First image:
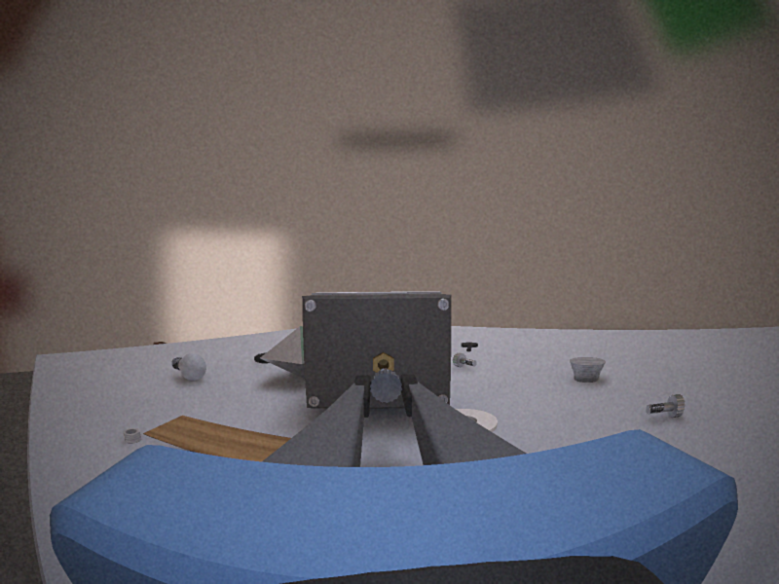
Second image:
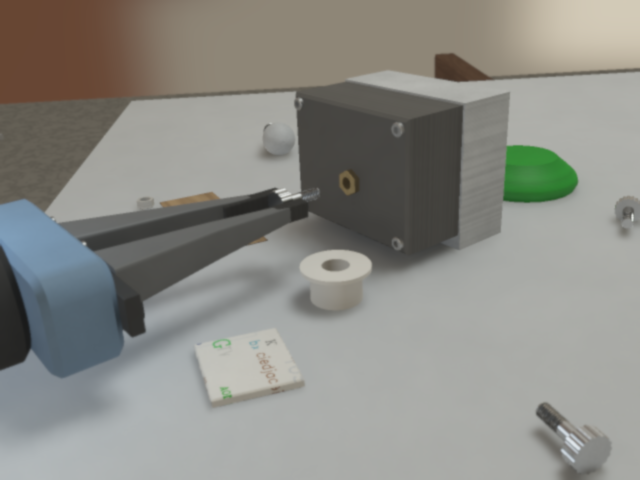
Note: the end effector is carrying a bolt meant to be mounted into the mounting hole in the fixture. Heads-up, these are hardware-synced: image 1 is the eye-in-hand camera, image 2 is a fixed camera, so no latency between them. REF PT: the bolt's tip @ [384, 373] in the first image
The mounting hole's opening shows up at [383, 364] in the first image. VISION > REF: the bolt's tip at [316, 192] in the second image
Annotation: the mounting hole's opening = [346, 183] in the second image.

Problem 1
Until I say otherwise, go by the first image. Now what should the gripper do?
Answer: It's lined up and straight, so slide it straight in.
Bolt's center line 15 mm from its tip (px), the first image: [385, 381]
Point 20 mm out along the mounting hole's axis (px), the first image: [384, 373]
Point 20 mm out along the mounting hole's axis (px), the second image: [315, 192]
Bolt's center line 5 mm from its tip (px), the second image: [308, 195]
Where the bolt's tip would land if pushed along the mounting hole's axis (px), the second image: [346, 183]
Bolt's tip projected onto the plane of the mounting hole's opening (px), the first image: [383, 365]
